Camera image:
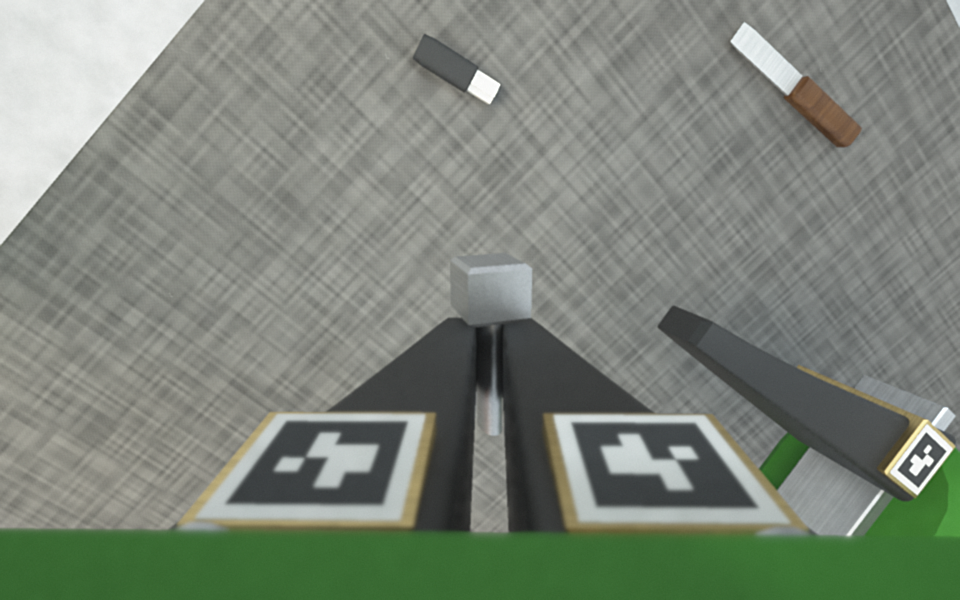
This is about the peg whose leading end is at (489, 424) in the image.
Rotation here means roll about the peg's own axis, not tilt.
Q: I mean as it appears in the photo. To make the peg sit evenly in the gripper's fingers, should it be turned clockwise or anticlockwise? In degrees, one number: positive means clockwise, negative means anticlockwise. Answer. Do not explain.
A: 19
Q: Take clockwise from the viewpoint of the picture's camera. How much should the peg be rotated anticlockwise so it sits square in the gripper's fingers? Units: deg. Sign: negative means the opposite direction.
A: -19
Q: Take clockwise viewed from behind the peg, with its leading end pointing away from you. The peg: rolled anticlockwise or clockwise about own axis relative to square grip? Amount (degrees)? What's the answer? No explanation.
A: anticlockwise, 19 degrees
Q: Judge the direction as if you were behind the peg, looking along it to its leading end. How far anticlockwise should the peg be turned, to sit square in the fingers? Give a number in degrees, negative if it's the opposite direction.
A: -19
